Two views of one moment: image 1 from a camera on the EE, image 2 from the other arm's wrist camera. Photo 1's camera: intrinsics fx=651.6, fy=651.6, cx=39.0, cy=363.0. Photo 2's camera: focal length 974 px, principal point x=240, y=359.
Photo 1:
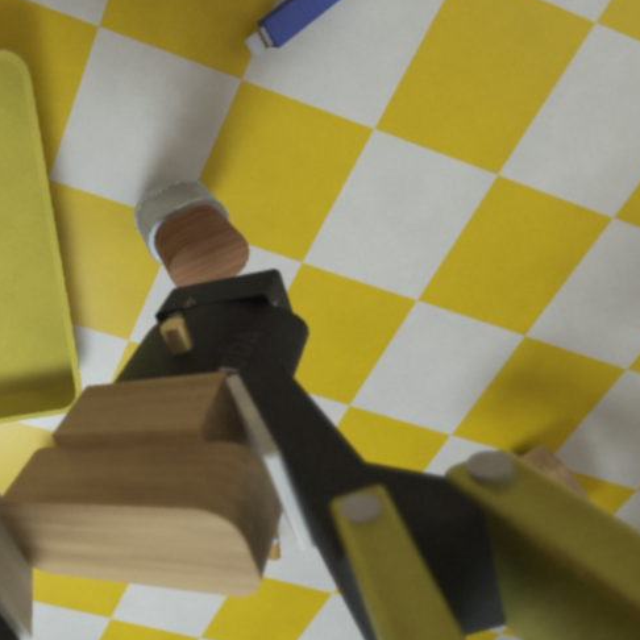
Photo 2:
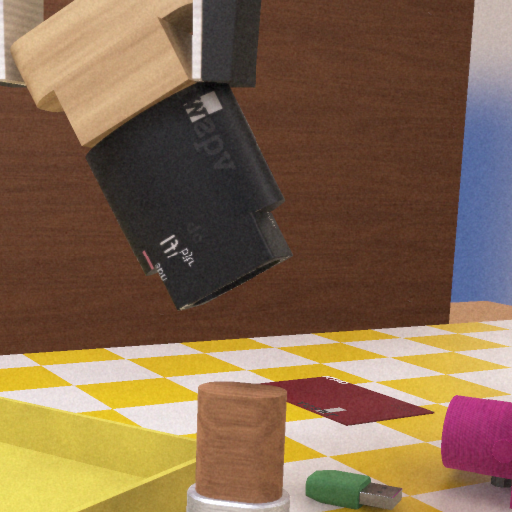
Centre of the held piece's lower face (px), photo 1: x=234, y=312
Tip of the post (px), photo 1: x=209, y=262
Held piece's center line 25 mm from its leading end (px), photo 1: x=205, y=368
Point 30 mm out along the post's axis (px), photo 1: x=238, y=302
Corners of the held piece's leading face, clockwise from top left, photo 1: x=170, y=288, x=279, y=266, x=302, y=339, x=195, y=352
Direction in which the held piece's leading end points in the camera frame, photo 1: [0.47, -0.57, 0.68]
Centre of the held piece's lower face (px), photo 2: x=236, y=283
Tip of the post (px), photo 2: x=242, y=389
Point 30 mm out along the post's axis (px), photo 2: x=246, y=275
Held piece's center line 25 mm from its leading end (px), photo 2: x=192, y=195
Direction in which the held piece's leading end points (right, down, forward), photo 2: [0.45, 0.89, -0.01]
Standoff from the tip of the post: 28.3 mm
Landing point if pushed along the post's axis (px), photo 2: x=232, y=391
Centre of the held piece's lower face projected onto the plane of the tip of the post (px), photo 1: x=207, y=274

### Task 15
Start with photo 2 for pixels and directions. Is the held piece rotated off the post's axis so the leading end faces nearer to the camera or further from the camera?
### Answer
Nearer

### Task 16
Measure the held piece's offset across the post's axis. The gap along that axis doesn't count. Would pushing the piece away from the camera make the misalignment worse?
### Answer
No

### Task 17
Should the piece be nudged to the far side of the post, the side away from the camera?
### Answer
Yes

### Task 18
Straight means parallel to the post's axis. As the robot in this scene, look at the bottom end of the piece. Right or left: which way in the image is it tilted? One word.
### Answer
right

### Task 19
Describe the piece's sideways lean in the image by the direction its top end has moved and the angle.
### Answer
Left, 28.7°

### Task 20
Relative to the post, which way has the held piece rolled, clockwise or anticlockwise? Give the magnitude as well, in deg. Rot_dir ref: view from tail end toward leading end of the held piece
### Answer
2.0 deg clockwise

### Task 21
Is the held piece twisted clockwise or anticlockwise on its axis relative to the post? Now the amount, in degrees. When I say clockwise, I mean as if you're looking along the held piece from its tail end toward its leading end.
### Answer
2.0 deg clockwise

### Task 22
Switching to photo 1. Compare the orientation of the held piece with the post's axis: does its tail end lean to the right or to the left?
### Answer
Left
